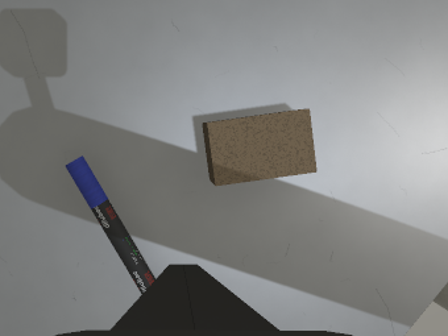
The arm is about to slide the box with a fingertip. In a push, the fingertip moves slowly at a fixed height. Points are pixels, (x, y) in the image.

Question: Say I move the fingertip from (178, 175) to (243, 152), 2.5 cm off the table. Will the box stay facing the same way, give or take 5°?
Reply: Yes
